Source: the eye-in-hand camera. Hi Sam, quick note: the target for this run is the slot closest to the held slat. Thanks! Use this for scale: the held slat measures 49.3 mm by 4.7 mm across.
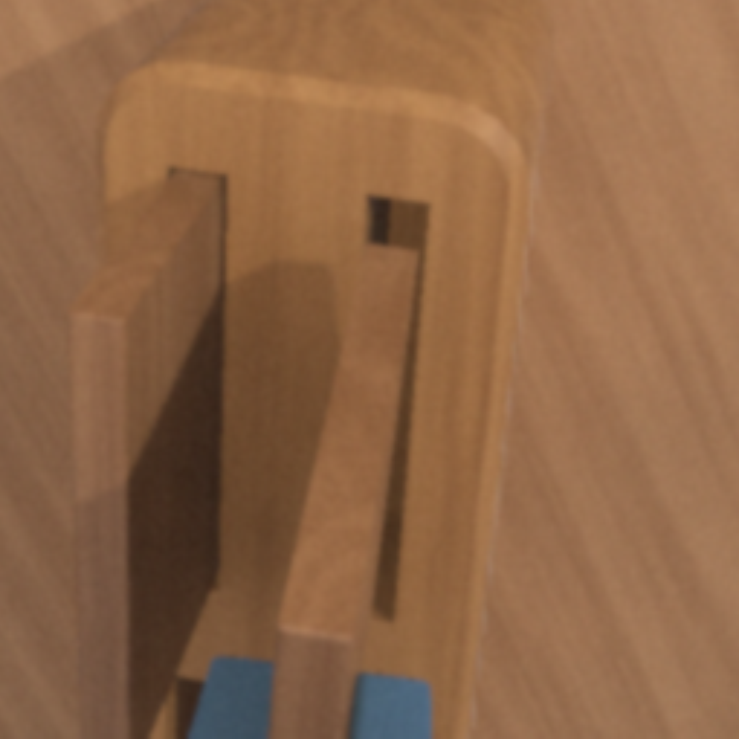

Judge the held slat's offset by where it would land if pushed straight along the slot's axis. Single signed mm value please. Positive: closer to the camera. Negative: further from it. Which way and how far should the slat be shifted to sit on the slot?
1.6
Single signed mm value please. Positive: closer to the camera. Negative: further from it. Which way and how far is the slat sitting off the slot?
-1.6
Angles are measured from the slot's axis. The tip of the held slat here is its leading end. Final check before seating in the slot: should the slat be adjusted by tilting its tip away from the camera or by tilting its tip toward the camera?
It should be adjusted by tilting its tip 5° away from the camera.
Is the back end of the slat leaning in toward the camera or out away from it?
away
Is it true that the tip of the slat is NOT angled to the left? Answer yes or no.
no
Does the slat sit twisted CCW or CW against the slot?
It sits twisted 3° CW.
